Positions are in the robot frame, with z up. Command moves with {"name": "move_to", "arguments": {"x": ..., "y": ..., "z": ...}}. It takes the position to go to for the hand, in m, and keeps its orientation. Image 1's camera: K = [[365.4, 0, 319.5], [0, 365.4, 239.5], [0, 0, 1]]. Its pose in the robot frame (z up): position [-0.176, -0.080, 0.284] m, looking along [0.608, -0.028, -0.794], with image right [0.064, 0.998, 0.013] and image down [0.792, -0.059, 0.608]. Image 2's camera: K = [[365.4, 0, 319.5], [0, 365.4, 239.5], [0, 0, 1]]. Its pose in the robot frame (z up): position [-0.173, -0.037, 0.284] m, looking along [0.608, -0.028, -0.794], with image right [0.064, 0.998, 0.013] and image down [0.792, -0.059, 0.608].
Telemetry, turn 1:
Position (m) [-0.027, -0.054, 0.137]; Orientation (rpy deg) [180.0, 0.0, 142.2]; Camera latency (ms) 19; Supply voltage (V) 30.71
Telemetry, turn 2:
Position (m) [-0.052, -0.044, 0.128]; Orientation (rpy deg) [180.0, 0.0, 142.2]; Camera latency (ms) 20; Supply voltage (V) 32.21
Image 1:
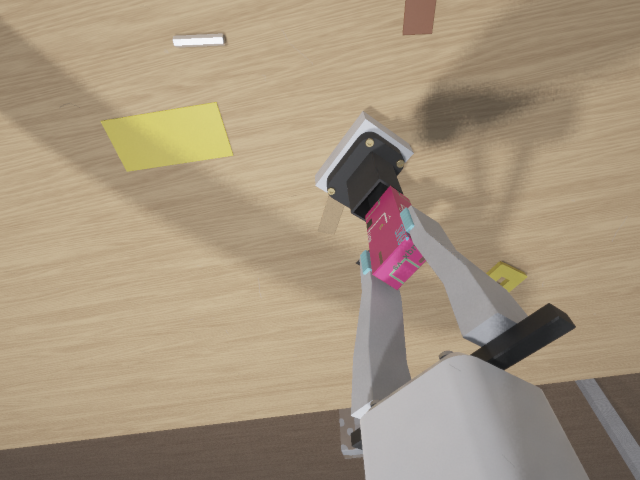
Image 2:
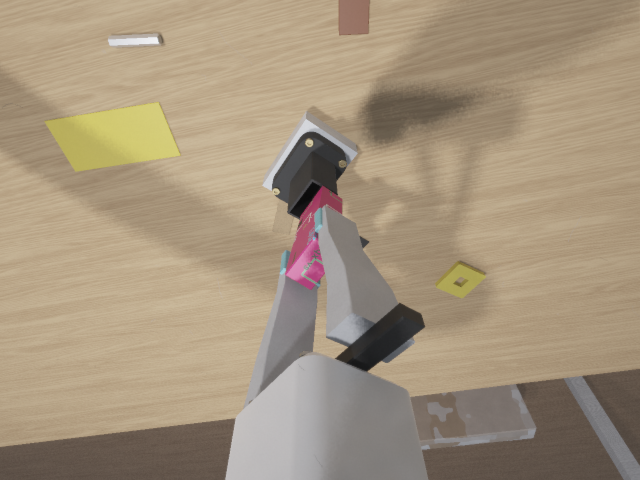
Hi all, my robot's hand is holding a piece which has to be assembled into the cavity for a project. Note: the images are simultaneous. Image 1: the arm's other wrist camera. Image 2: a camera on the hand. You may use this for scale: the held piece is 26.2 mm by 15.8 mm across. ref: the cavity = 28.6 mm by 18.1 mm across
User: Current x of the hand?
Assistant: -0.052
